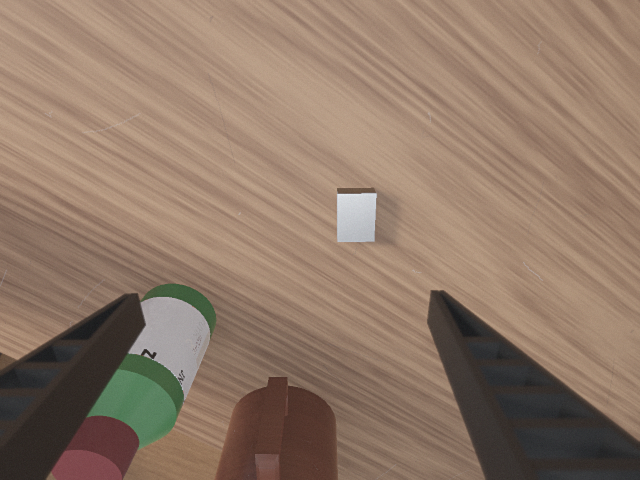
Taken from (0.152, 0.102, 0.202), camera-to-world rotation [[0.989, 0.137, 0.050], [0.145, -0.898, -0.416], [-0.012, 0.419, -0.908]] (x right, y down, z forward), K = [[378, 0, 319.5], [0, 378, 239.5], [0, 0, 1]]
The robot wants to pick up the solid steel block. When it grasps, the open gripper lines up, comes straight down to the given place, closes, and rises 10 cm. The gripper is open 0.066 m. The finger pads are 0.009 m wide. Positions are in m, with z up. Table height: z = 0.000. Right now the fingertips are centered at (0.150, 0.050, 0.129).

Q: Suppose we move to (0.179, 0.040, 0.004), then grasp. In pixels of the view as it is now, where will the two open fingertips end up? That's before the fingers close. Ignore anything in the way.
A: (297, 197) and (418, 195)

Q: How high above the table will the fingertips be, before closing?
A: 0.004 m

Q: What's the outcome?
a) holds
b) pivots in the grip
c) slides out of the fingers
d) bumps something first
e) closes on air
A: a

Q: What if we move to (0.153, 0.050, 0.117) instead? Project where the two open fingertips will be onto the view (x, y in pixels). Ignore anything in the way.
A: (173, 282) and (426, 279)

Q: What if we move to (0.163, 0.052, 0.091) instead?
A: (236, 240) and (441, 238)
